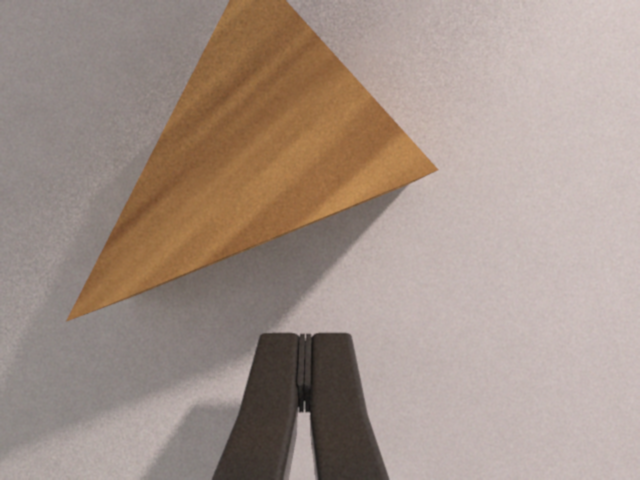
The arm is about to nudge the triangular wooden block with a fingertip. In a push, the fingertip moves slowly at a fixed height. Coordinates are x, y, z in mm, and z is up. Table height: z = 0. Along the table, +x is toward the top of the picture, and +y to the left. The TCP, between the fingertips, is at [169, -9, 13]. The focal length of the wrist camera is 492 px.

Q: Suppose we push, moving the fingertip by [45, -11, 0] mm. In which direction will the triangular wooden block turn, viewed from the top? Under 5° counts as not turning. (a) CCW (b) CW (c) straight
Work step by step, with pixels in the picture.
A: The push goes from [305, 347] to [351, 163].
In the picture, it goes mostly up.
The center of mass is at [261, 162].
The push's line passes right of the center of mass.
Pushing up, right of the center of mass, turns it counterclockwise.
Answer: a

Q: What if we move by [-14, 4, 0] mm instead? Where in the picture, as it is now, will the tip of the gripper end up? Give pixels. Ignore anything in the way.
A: [290, 402]

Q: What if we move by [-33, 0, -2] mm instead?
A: [306, 477]
